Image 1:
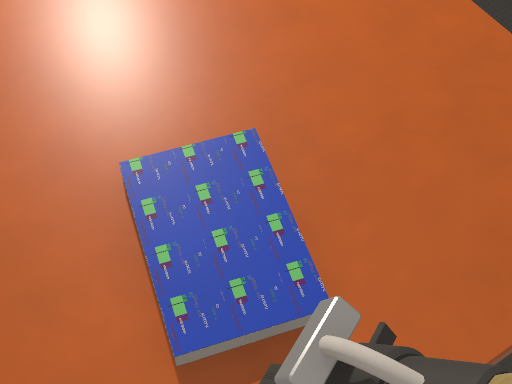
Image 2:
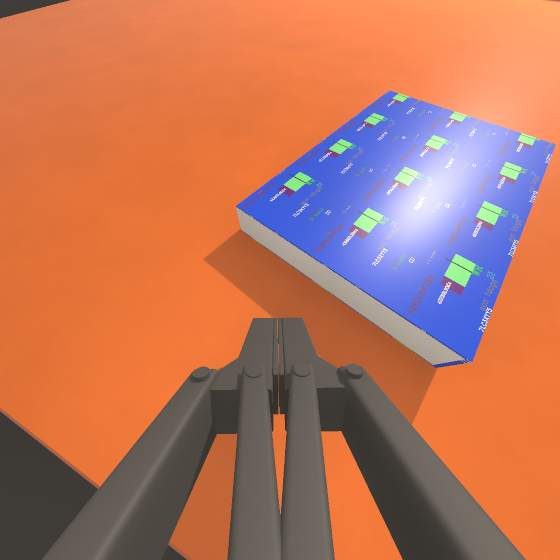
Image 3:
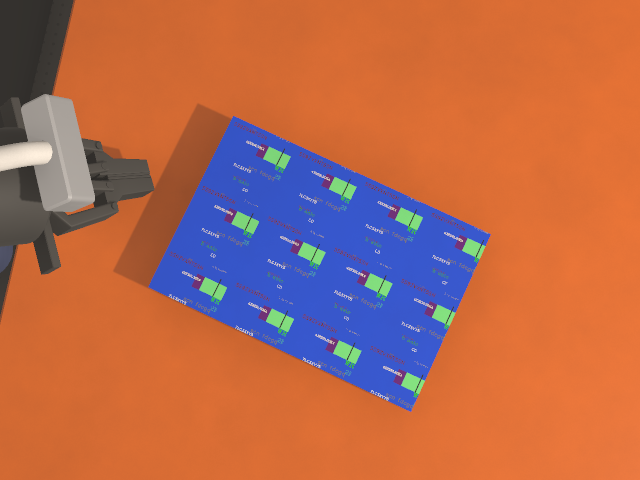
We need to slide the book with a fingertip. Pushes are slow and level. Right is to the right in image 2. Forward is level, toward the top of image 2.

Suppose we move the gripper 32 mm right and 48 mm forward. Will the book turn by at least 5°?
No

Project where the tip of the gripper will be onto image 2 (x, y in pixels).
[332, 251]
